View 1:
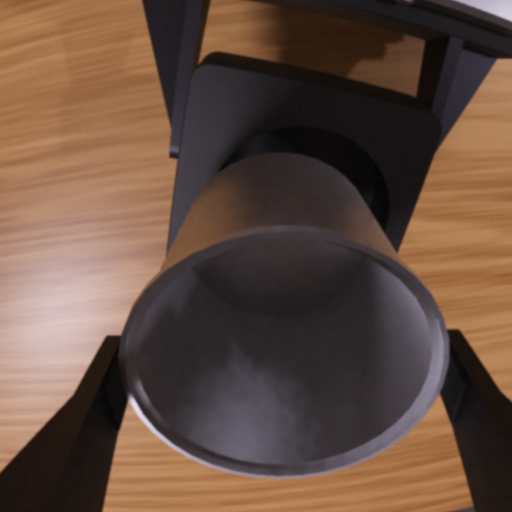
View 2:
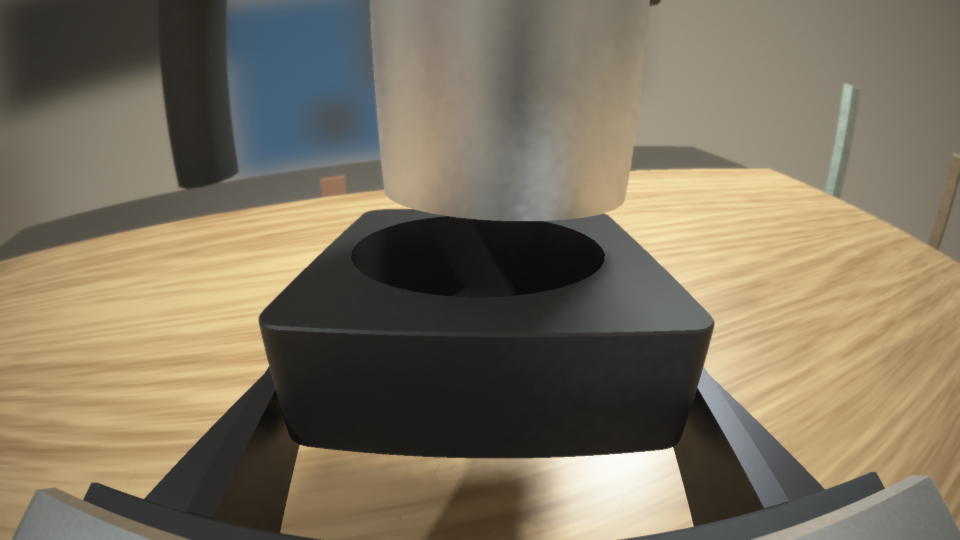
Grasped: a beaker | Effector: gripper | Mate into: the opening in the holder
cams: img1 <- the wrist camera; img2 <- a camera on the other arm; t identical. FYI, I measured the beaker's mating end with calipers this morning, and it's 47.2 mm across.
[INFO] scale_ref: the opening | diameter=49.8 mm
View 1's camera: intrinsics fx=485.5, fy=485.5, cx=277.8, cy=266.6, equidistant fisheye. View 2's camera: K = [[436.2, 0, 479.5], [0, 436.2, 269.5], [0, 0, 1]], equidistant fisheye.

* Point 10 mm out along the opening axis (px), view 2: [478, 195]
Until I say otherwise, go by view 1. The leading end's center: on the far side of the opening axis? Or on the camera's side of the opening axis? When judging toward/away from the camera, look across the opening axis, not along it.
Far side
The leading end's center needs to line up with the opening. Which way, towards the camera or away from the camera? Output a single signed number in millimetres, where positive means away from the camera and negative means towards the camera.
-1.5
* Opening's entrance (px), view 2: [478, 244]
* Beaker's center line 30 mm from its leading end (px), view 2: [508, 32]
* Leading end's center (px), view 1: [278, 242]
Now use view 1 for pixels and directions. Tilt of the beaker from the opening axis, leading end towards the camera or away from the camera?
Away
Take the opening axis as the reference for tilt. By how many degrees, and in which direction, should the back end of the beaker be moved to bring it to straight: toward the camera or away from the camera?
3°, away from the camera
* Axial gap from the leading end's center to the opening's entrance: 11.4 mm
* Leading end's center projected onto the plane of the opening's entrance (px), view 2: [503, 240]
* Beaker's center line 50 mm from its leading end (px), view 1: [285, 382]
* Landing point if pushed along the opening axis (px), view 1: [278, 221]
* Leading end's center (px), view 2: [504, 185]
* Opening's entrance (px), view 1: [299, 214]
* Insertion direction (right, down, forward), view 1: [-0.02, -0.55, 0.84]
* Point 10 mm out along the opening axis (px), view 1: [301, 232]
